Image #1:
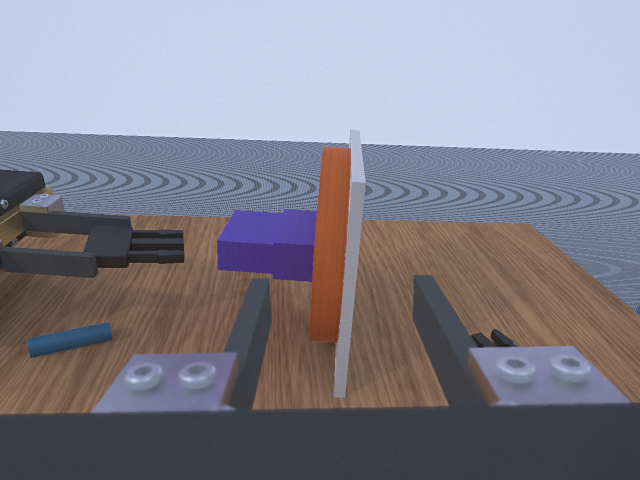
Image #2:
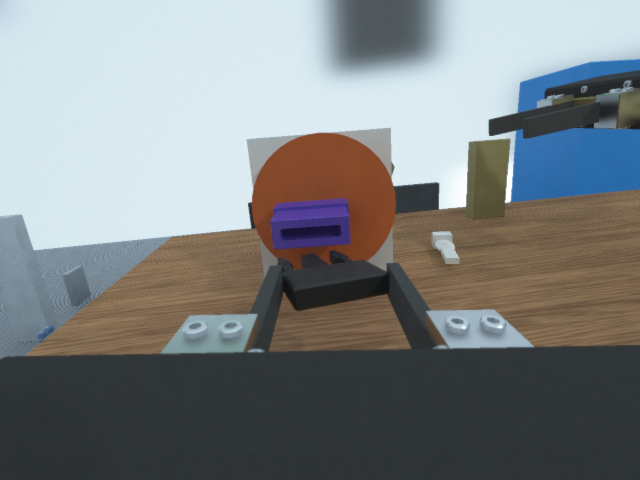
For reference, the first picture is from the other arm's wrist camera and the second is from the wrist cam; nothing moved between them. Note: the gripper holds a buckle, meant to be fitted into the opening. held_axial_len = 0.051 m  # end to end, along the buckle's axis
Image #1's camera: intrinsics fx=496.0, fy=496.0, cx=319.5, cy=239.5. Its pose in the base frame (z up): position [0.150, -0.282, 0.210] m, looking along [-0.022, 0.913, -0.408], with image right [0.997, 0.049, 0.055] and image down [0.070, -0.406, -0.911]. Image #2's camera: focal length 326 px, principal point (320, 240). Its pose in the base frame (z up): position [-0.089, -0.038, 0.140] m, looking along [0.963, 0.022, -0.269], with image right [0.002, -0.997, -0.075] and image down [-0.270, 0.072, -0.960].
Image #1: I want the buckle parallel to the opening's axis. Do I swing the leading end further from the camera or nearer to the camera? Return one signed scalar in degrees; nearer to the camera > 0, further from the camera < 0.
18
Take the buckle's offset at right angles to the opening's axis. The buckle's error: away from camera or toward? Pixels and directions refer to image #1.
Away from the camera.
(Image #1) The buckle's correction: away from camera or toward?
Toward the camera.
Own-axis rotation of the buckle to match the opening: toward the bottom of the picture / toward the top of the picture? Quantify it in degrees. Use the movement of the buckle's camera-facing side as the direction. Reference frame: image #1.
1° up
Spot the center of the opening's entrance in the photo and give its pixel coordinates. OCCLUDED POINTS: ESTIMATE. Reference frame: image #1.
(226, 238)
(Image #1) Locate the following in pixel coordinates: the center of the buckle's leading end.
(184, 245)
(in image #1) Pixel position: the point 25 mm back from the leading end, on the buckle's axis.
(137, 245)
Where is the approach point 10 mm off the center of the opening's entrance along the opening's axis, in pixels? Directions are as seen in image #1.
(208, 236)
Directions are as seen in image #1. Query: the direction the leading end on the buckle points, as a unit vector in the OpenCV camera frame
[0.96, 0.00, 0.29]
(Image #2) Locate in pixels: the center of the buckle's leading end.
(307, 259)
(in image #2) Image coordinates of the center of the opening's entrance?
(310, 232)
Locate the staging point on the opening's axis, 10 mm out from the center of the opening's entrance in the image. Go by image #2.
(310, 237)
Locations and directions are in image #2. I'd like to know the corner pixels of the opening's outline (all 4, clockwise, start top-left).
(279, 229), (340, 224), (341, 236), (281, 240)
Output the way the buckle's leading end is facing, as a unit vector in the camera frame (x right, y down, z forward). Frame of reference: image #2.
[-0.30, -0.17, 0.94]
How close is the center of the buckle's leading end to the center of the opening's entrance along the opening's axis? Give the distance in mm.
25 mm
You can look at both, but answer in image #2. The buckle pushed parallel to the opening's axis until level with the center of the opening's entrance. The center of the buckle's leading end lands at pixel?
(309, 245)
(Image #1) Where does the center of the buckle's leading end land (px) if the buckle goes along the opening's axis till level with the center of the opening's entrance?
(227, 248)
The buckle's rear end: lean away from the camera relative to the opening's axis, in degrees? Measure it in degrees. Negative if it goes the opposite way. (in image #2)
-8
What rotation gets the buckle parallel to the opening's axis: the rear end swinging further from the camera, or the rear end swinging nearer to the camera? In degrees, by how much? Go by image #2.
8° further
